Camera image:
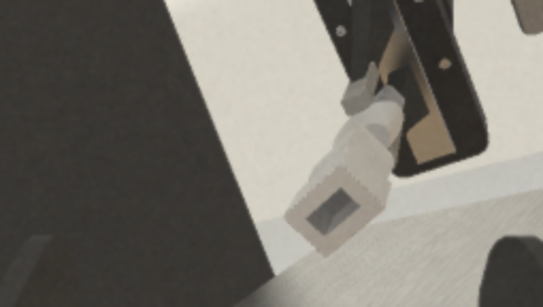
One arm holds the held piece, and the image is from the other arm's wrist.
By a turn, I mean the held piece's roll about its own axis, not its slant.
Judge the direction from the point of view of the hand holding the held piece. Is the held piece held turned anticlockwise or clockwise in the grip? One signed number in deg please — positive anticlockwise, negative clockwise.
-23
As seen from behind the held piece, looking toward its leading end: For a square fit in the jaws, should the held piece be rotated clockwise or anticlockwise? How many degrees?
23° anticlockwise
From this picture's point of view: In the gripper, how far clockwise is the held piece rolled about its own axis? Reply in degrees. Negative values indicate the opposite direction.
-23
